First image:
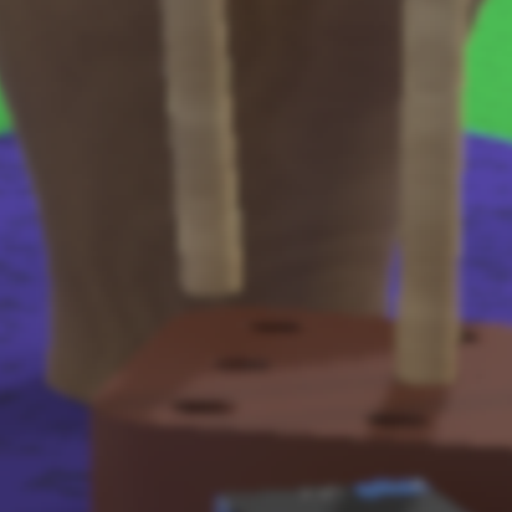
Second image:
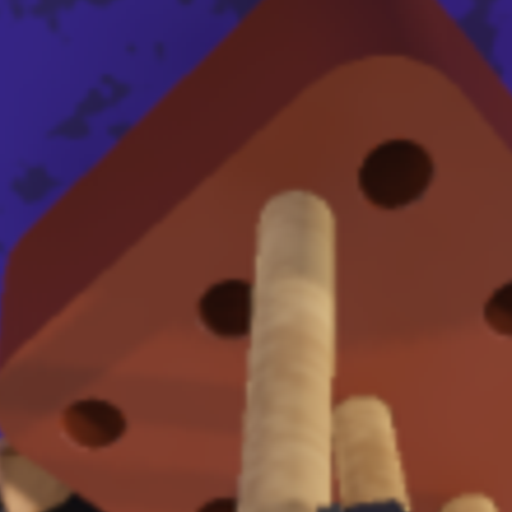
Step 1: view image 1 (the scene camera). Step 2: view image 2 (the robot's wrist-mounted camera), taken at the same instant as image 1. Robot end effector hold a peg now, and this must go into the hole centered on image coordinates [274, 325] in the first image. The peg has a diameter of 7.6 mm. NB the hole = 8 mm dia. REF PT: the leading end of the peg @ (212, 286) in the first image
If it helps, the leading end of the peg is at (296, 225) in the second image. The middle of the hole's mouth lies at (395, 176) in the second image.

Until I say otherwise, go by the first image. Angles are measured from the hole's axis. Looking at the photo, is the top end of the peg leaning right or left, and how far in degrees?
Left, 4.5°

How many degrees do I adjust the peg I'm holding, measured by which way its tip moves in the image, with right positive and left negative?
-4.5°

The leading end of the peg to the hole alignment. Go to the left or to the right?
Right

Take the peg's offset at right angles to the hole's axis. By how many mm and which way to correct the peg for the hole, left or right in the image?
8.2 mm right

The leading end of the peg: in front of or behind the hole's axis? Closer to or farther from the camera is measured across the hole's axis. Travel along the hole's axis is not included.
In front

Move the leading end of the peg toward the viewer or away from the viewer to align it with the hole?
Away

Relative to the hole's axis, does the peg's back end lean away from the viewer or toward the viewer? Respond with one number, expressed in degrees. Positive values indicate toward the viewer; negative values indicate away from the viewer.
4.4

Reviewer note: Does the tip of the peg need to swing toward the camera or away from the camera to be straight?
The tip needs to swing 4.4° toward the camera.
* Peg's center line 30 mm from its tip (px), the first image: (196, 61)
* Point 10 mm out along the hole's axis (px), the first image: (275, 252)
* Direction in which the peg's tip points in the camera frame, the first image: [0.01, 0.93, 0.36]
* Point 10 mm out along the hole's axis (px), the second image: (408, 228)
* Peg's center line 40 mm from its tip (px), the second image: (284, 494)
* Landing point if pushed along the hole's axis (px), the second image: (290, 190)
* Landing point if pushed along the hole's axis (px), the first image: (211, 336)
